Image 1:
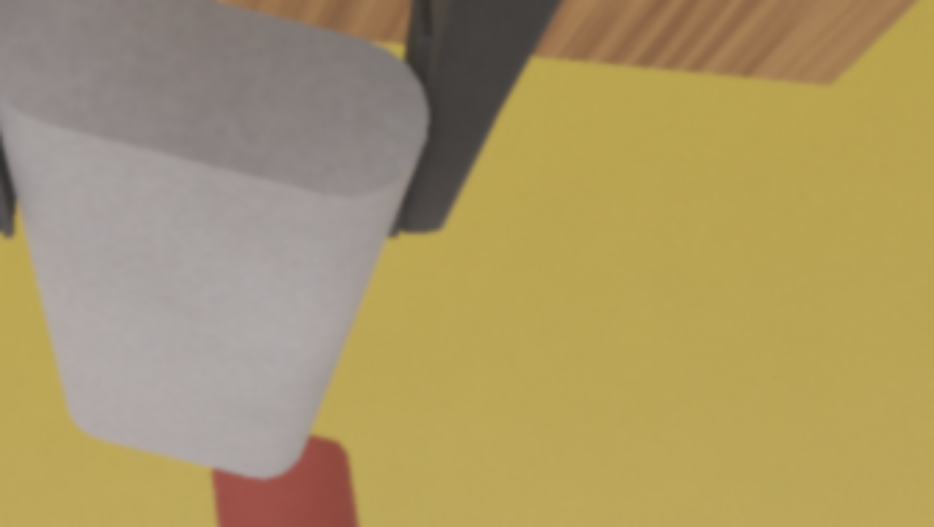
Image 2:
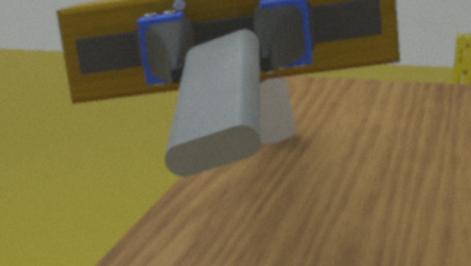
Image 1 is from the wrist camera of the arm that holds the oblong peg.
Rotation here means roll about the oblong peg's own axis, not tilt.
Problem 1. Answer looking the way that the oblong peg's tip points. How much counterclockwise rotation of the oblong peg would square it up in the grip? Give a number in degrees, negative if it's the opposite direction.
14
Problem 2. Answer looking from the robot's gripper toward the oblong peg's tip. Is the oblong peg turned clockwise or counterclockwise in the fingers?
clockwise
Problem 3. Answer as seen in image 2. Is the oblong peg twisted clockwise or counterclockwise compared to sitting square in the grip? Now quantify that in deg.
14 degrees counterclockwise
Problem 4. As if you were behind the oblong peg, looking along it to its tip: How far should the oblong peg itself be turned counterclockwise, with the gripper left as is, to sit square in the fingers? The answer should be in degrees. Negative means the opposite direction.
14
